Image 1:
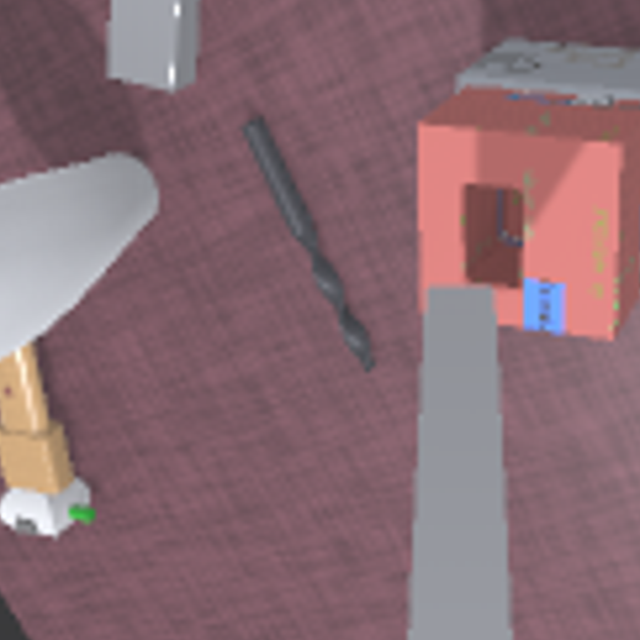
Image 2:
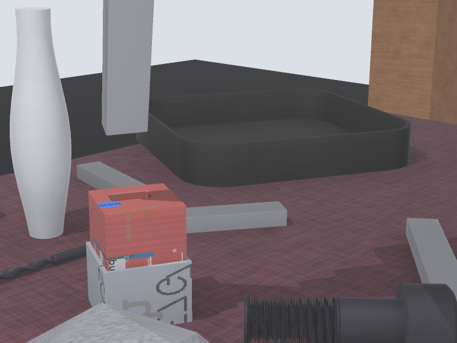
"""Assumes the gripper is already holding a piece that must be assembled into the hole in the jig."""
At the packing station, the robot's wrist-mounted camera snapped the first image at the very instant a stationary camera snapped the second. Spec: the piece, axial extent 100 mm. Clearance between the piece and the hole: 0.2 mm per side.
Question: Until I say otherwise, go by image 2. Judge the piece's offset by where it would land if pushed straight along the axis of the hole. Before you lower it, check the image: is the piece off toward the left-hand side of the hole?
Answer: Yes
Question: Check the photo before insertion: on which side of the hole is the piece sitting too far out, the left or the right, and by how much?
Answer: The left, 1.4 mm
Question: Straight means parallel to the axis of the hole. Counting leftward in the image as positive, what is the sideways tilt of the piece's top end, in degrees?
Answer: -3°
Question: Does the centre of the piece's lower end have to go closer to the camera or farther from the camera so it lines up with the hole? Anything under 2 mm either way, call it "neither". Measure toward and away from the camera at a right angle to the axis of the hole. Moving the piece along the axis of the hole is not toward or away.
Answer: farther
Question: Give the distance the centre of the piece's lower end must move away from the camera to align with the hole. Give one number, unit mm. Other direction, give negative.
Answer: +6.3
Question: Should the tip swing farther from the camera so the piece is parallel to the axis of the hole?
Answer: no
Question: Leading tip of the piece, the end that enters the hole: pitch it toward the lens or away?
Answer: Toward the lens
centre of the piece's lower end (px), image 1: (460, 340)
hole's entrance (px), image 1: (492, 237)
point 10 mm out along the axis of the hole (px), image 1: (470, 261)
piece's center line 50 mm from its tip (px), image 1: (460, 558)
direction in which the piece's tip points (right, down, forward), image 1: [0.00, -0.39, 0.92]
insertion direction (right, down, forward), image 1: [0.34, -0.35, 0.87]
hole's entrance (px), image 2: (130, 195)
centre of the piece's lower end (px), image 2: (124, 127)
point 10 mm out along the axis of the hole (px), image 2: (129, 172)
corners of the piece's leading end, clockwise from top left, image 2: (101, 122), (142, 119), (147, 131), (106, 135)
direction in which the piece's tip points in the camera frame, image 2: [-0.10, 0.81, 0.58]
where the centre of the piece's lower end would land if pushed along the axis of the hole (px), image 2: (126, 200)
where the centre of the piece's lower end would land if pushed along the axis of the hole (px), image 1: (526, 258)
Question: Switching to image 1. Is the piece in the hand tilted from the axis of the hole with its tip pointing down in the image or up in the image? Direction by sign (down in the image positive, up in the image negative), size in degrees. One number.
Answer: -1
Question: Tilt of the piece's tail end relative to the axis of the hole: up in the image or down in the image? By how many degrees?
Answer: down, 1°
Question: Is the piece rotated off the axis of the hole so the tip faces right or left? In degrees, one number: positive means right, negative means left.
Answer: -20
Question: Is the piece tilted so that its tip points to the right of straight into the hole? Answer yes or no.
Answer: no
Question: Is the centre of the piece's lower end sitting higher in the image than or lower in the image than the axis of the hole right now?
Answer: lower
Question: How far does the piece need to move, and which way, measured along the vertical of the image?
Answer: 2.8 mm toward the top
